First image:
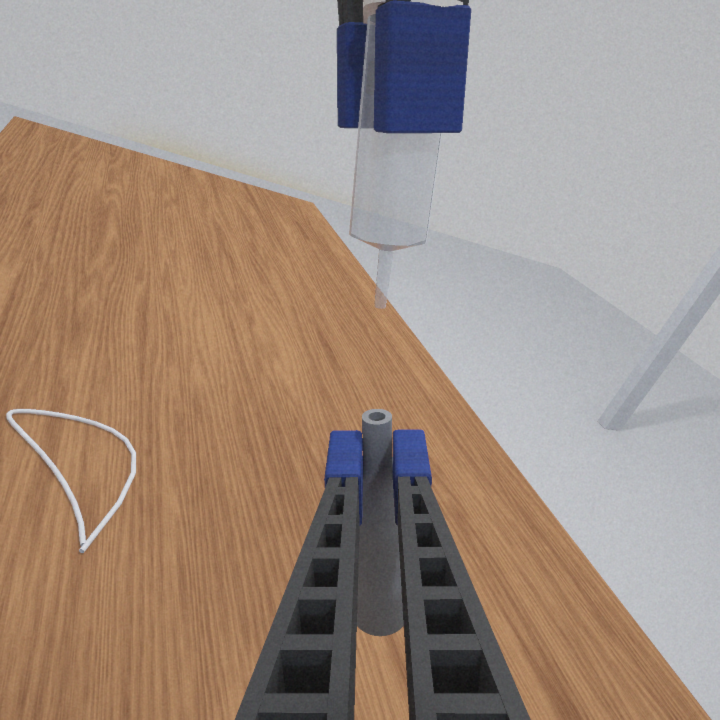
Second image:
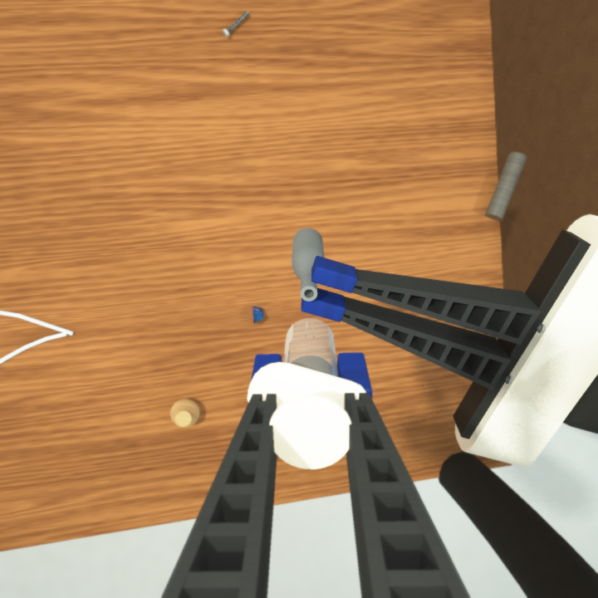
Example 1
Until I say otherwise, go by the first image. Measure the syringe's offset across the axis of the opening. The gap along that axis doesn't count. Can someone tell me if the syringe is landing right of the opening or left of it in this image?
It's landing right of it.

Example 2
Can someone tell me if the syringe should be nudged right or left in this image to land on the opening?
It should be nudged left.

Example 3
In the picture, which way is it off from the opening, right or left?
right

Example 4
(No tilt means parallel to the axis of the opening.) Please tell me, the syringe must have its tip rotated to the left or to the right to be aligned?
To the right.

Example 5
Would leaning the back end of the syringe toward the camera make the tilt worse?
No

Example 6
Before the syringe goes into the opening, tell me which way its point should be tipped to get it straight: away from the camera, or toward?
Away

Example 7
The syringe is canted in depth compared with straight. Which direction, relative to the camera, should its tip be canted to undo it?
Away from the camera
